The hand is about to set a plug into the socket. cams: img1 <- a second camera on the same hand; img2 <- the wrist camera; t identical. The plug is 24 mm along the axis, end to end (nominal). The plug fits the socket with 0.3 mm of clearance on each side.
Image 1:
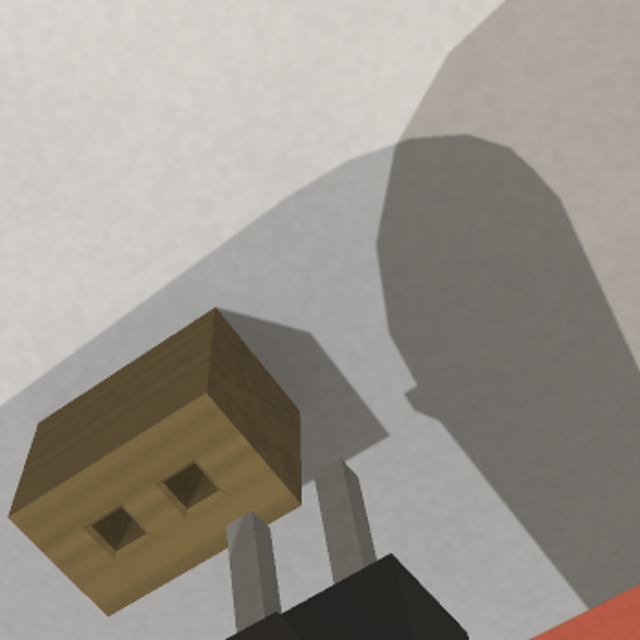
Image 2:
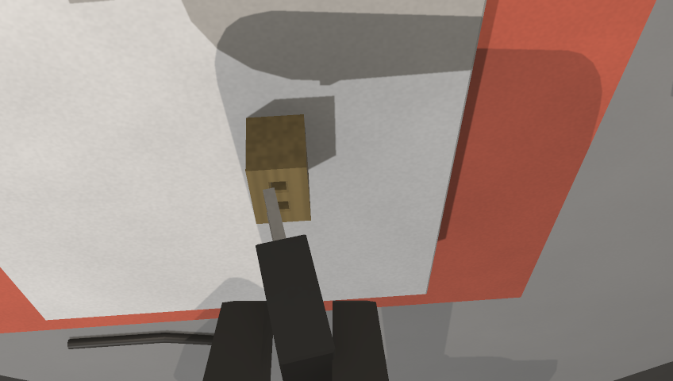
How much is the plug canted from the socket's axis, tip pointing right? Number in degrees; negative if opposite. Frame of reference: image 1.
-7
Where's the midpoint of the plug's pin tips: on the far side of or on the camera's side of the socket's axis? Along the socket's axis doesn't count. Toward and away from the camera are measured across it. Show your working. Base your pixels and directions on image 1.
Image 1: tip at (291, 501), socket at (154, 511)
Image 2: tip at (270, 203), socket at (280, 197)
Let g be the gap along the axis, d the offset away from image 1's camera, and s the offset to the right in image 1
s ≈ 6.9 mm
In image 1 it looks -1.4 mm out along the axis: 0.58 g + 0.81 d - 0.07 s = -1.4
In image 2 it looks -1.2 mm across the axis (right is positive): 0.8 d + 0.6 s = -1.2
Solving: g = 7.7 mm, d = -6.7 mm
So: camera's side
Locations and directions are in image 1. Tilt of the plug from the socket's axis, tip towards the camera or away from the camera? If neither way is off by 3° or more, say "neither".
towards
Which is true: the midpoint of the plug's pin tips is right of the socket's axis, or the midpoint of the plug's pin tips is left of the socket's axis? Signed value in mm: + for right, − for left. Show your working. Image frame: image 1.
Tip at (291, 501), socket at (154, 511)
Gap along the axis ≈ 7.7 mm
Pushed straight in, it lands at (290, 417)
Its miss has a component of 128.7 px right
Scale that way ≈ 18.58 px/mm
Offset = 128.7 / 18.58 = 6.9 mm
So: 6.9
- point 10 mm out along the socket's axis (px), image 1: (135, 630)
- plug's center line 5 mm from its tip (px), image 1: (303, 577)
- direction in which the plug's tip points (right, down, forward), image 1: [-0.10, -0.64, 0.76]
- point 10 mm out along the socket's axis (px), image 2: (281, 254)
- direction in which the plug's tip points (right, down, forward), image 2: [-0.24, -0.78, 0.58]
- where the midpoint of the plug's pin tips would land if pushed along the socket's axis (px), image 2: (270, 157)
